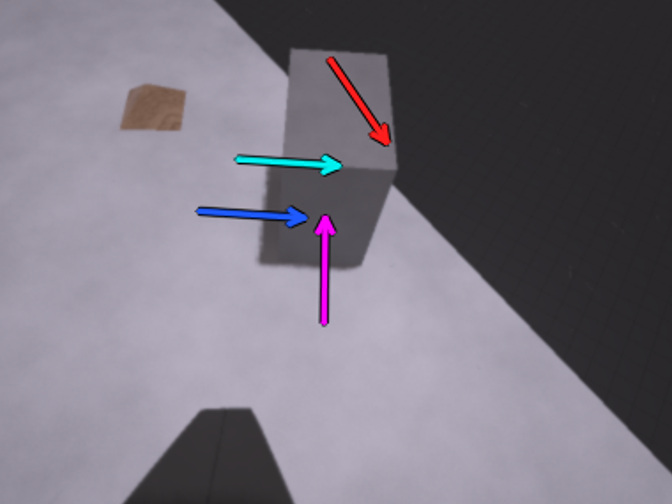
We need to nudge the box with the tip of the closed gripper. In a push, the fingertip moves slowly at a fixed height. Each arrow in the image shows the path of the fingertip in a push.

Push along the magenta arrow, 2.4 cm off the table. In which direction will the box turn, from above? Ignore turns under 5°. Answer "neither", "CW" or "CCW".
neither
